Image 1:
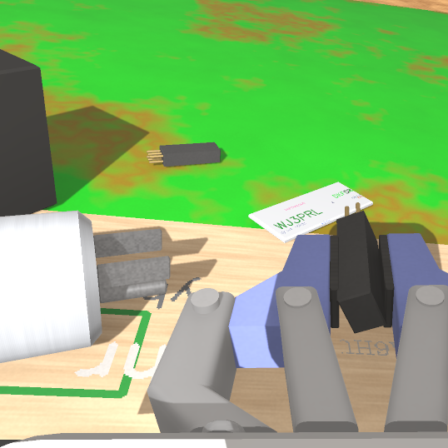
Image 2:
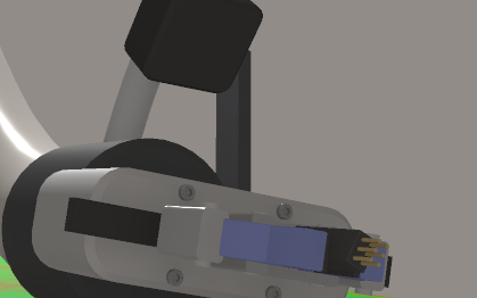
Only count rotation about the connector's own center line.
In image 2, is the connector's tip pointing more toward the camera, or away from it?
toward
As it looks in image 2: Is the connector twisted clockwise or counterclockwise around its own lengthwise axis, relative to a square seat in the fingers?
clockwise
